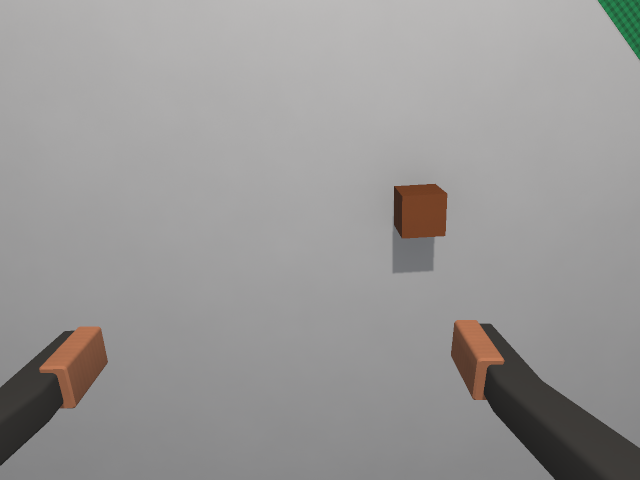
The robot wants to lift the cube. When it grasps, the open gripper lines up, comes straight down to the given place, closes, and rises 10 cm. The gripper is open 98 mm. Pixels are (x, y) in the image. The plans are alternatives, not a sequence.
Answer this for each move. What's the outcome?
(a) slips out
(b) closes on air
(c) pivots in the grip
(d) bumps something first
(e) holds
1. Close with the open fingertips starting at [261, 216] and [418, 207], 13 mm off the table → d
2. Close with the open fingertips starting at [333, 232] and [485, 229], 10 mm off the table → e
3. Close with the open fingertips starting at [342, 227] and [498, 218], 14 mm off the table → e
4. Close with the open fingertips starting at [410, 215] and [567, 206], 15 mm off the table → d
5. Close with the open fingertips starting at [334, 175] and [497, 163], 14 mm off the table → b
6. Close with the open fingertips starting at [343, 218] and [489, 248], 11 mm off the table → a
